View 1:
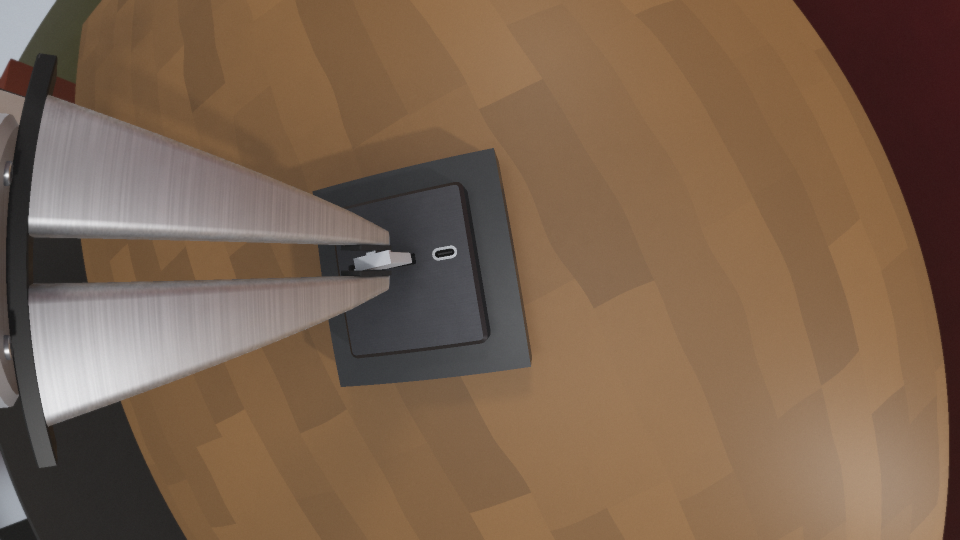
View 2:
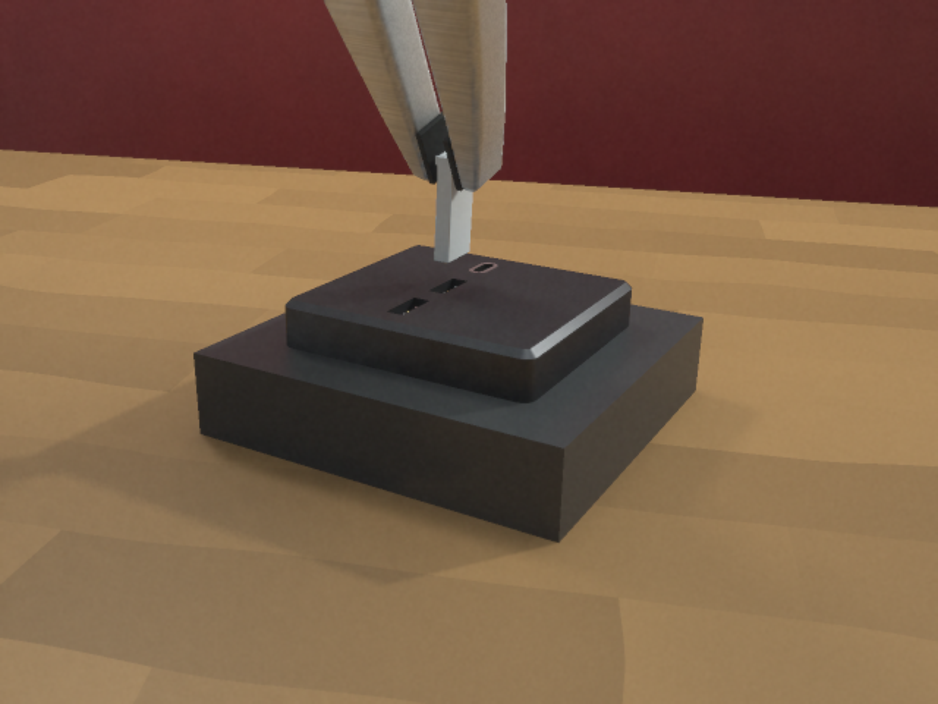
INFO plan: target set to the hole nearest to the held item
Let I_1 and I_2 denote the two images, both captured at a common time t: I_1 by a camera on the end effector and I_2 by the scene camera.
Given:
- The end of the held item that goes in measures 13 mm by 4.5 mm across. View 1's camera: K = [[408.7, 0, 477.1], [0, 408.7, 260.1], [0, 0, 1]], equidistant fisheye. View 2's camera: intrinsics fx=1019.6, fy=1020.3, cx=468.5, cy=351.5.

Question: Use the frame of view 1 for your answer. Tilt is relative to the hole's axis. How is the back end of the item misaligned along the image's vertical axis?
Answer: Tilted down
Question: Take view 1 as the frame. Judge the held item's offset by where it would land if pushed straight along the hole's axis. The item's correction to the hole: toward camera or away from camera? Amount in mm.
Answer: Away from camera, 1.0 mm.
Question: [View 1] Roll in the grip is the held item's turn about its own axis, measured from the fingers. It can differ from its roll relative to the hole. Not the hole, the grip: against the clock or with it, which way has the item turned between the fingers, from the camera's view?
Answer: against
